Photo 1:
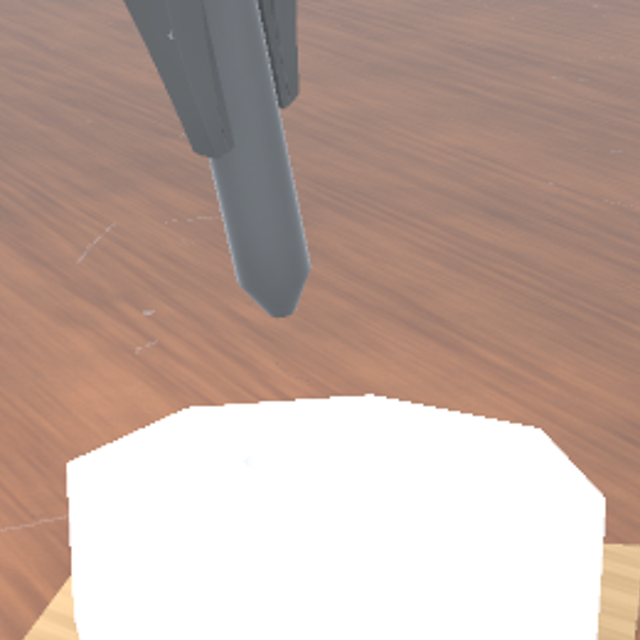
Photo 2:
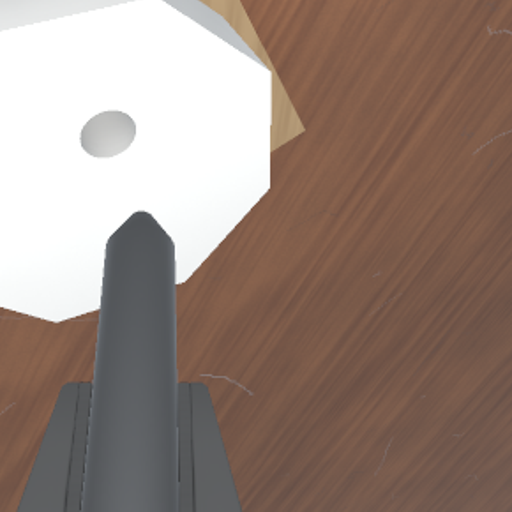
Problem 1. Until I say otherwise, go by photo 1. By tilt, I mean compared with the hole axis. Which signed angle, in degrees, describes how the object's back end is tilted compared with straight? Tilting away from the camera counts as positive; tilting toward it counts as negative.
-14.9°
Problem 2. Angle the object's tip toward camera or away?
toward
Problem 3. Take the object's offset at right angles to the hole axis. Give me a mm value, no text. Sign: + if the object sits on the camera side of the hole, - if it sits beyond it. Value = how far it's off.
0.8
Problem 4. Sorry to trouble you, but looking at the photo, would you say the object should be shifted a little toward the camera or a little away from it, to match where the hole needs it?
away
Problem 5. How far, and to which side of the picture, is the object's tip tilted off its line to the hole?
10.4° to the right
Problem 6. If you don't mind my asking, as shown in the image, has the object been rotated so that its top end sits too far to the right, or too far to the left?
Its top end sits 10.4° too far to the left.
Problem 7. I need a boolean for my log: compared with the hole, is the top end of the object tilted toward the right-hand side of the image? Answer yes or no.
no
